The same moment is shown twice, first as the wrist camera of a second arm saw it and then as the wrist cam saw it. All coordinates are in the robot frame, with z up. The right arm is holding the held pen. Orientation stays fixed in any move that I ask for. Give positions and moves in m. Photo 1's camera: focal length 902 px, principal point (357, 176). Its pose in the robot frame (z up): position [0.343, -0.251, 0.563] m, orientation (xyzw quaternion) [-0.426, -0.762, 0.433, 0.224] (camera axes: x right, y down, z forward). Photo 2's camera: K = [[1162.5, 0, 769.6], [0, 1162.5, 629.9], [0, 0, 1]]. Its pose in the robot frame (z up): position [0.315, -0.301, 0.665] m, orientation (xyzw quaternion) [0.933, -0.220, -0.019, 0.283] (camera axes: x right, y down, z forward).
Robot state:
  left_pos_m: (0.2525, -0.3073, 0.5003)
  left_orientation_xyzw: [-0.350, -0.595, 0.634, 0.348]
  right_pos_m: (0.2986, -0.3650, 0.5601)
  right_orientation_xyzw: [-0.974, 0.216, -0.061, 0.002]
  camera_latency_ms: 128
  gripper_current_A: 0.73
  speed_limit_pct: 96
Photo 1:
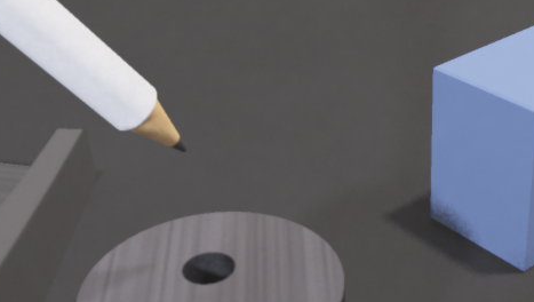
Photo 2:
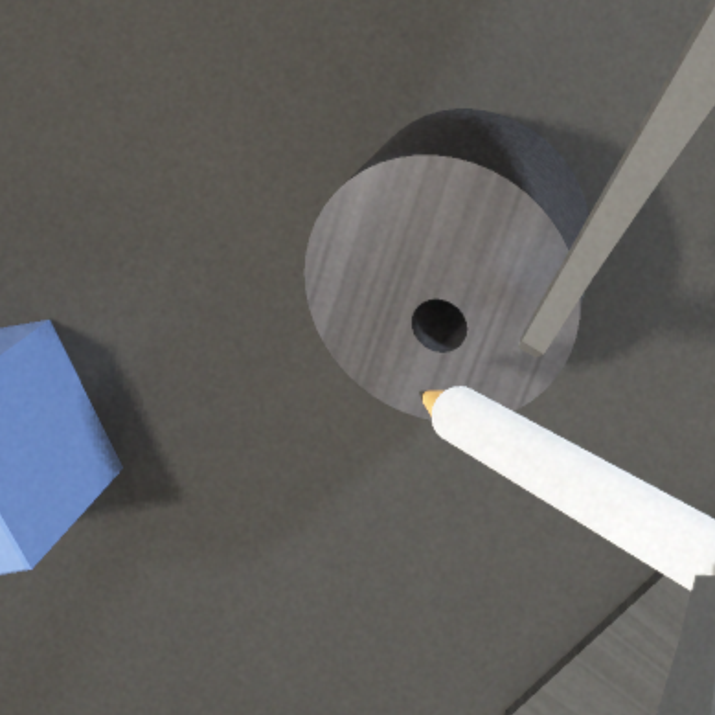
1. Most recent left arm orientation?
[-0.350, -0.595, 0.634, 0.348]
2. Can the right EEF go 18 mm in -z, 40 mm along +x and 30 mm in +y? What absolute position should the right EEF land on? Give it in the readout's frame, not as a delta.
(0.3386, -0.3350, 0.5421)
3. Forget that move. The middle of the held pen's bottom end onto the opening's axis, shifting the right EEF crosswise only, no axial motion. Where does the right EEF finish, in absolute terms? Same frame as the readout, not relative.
(0.3001, -0.3619, 0.5601)
